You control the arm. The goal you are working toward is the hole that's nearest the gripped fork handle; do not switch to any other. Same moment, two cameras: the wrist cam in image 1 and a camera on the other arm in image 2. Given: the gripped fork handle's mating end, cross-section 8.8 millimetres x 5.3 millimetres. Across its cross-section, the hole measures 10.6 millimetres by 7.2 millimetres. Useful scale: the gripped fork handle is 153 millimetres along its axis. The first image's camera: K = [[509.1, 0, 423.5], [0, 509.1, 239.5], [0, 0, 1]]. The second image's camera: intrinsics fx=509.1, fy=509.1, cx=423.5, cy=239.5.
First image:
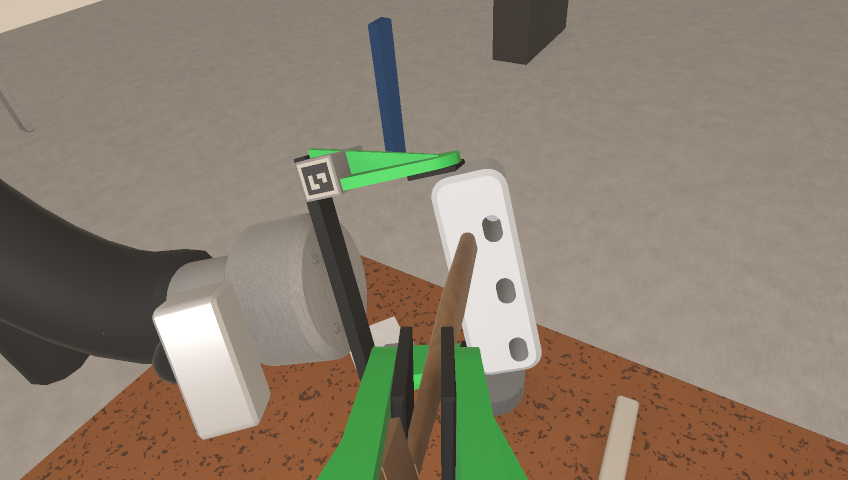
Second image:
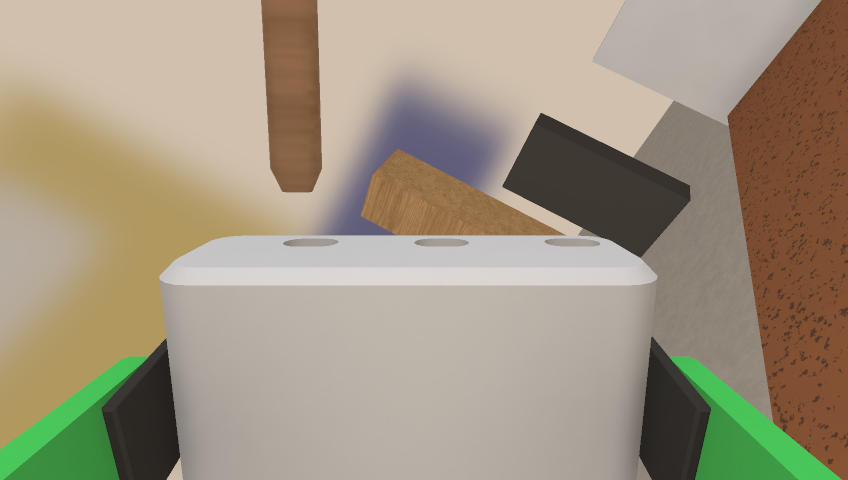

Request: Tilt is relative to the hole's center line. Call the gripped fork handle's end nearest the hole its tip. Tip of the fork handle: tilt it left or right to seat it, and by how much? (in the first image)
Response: Left by 2°
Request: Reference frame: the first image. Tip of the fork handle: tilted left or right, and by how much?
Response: Right by 2°
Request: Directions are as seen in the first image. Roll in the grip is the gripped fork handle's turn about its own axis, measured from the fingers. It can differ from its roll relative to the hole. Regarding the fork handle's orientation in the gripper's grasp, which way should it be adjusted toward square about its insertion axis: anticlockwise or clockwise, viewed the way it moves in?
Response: Clockwise
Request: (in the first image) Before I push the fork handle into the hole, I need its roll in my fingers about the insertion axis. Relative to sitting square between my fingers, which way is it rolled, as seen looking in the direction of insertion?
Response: Counterclockwise
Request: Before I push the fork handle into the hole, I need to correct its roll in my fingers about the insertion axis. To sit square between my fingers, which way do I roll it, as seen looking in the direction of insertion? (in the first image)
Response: Clockwise
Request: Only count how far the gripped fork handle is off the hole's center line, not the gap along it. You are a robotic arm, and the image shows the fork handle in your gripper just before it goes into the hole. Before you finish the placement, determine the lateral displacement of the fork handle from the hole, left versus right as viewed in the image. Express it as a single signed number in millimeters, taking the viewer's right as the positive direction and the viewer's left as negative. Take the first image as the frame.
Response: -8.1 mm
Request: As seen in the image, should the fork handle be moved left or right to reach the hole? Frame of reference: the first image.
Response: Right
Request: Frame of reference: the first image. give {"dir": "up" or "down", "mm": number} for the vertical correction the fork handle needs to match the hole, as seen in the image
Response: {"dir": "up", "mm": 2.0}
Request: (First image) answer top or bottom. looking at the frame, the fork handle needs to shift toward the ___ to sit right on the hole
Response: top
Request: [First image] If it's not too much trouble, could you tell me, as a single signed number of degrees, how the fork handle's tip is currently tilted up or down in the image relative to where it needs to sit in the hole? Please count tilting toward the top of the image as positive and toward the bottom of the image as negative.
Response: +2°
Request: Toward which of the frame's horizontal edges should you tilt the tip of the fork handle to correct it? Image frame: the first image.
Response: Toward the bottom edge
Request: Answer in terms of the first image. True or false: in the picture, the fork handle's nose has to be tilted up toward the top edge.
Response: False
